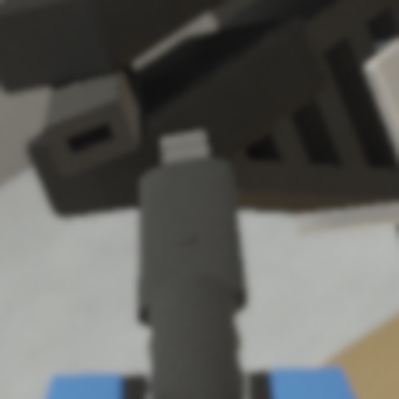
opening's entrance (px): [90, 138]
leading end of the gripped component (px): [184, 141]
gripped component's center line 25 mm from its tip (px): [188, 228]
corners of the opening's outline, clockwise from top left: [65, 138], [108, 121], [115, 138], [72, 154]
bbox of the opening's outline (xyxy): [65, 121, 115, 154]
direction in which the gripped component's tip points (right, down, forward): [0.02, -0.19, 0.98]
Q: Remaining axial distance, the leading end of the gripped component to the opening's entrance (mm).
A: Unclear from nearly end-on: probably 0 to 14 mm. A look from the side would help.
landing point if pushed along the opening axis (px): [184, 140]
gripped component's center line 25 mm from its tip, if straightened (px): [188, 228]
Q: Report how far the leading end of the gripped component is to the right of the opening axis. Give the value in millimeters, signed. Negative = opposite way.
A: 7.9
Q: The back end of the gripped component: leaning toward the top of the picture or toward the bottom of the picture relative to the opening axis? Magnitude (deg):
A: 0°
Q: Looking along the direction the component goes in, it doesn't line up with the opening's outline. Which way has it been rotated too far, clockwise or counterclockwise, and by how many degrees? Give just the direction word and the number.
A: clockwise 12
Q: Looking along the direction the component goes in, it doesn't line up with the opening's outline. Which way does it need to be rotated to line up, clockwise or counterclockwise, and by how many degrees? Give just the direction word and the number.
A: counterclockwise 12
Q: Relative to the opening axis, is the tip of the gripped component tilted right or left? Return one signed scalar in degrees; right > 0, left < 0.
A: 0
